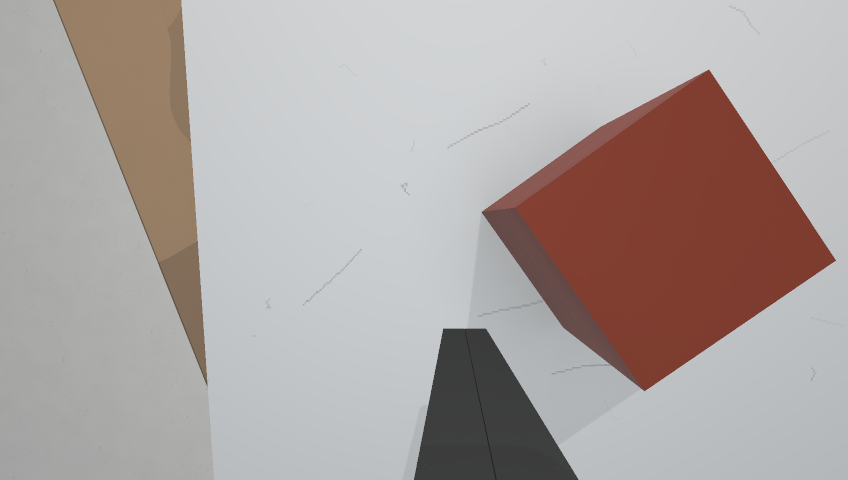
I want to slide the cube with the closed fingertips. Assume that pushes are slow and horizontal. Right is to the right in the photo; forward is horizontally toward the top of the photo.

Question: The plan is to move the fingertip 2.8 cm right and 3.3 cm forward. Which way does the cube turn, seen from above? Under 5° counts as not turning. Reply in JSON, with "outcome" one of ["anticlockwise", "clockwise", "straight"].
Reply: {"outcome": "clockwise"}

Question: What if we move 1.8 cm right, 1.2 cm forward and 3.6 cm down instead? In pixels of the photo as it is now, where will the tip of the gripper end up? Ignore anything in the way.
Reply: (504, 281)

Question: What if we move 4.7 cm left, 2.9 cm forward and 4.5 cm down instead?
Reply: (328, 234)

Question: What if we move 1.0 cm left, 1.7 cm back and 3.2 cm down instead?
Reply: (424, 364)

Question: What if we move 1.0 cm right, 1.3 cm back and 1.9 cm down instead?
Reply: (488, 369)

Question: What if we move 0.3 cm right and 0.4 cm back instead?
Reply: (475, 364)
